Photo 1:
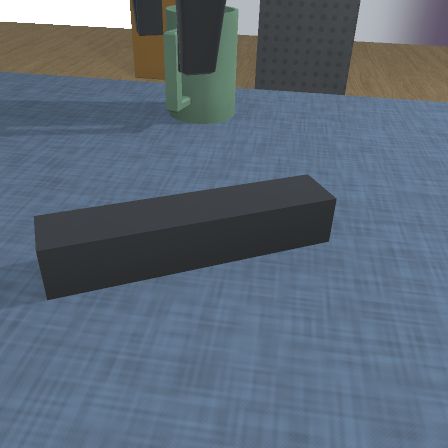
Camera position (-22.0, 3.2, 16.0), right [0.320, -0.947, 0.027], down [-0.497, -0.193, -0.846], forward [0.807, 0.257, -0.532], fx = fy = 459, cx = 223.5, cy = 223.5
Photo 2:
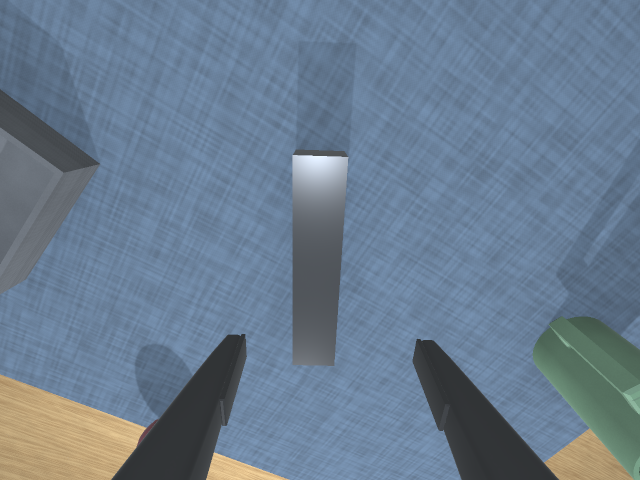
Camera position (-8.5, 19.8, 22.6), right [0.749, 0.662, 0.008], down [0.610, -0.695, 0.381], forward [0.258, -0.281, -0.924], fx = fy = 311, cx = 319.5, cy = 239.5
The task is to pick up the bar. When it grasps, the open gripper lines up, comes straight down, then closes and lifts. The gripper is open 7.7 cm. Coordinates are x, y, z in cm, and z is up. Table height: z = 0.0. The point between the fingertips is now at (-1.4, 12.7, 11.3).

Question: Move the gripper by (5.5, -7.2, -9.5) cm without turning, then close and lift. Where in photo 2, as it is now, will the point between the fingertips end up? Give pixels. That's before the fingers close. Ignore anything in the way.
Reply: (316, 353)

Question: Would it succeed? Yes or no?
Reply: Yes

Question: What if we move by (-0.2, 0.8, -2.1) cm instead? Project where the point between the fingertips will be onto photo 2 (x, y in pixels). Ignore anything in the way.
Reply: (336, 308)

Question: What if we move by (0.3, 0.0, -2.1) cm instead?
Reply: (333, 322)

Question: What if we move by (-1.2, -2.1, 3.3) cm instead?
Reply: (272, 426)
